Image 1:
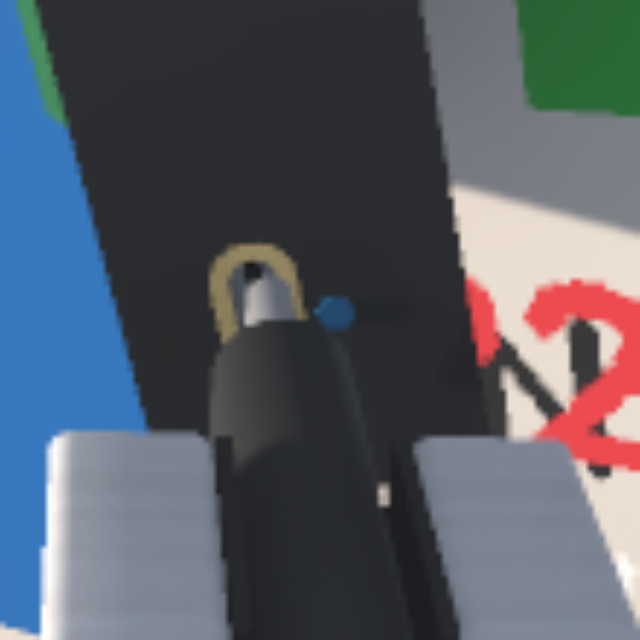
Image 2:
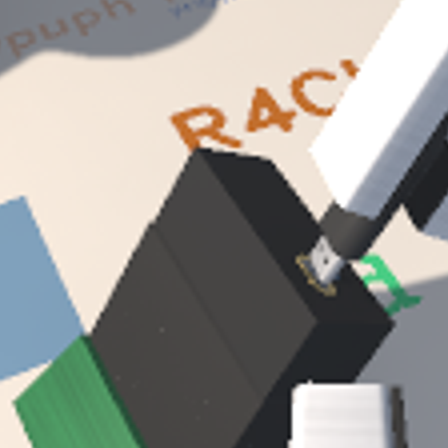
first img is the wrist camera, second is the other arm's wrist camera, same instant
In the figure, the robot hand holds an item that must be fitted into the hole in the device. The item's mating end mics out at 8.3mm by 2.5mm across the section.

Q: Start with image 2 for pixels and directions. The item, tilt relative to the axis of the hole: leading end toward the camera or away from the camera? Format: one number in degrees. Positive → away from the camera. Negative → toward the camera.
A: +1
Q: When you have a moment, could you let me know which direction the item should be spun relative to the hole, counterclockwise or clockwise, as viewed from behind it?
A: Counterclockwise
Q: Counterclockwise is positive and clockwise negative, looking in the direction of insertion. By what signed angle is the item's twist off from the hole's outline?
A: -14°
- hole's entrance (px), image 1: [262, 325]
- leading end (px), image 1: [265, 337]
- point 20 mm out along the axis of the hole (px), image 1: [293, 531]
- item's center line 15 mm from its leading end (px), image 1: [291, 497]
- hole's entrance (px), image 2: [315, 274]
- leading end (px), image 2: [319, 269]
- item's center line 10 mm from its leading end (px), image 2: [348, 228]
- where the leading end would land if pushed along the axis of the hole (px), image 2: [316, 274]
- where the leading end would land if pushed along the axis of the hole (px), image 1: [264, 326]
